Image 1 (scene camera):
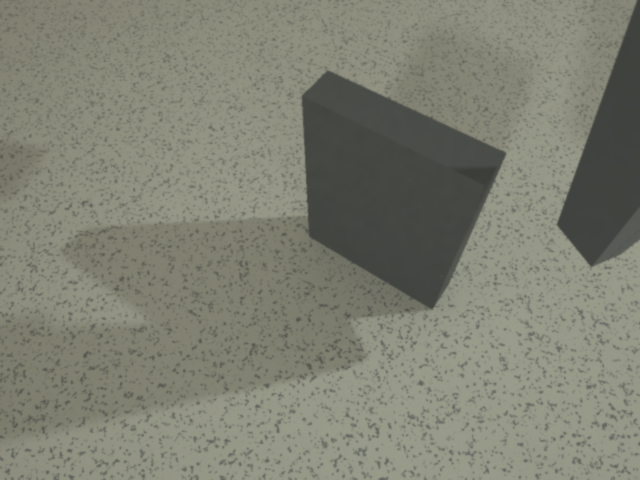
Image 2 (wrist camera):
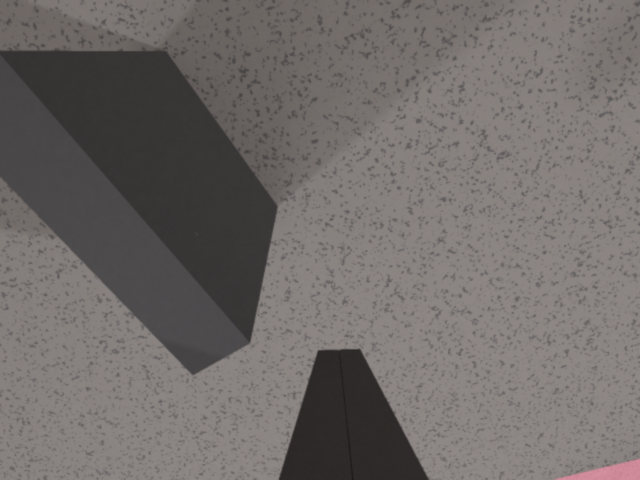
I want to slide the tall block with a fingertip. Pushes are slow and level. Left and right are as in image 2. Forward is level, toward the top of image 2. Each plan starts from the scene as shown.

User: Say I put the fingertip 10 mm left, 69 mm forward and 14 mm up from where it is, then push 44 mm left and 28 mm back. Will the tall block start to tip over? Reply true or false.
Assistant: true

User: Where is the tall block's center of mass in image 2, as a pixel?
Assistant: (176, 177)

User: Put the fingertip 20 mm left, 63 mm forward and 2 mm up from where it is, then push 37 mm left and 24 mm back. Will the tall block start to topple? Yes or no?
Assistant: Yes

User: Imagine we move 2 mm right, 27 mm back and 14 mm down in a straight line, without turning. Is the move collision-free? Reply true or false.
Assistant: true
